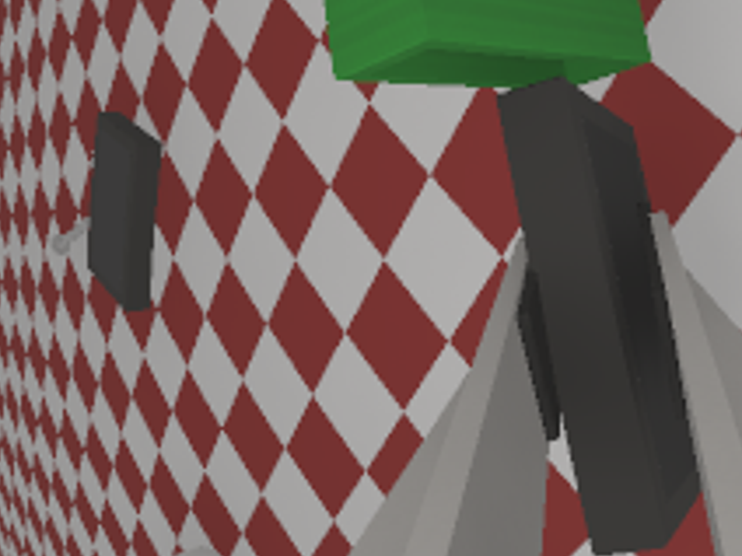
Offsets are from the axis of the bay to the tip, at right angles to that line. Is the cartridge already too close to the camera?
No

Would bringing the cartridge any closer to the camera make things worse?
No

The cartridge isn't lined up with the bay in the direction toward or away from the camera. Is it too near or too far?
Too far

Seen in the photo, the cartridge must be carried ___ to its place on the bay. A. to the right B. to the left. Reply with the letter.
B

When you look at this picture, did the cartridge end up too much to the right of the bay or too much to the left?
right

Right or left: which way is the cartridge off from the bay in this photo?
It's off to the right.

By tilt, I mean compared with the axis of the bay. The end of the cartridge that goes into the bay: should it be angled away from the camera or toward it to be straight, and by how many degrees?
Toward the camera, 5.7°

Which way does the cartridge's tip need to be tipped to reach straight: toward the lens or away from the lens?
Toward the lens, by 5.7°.
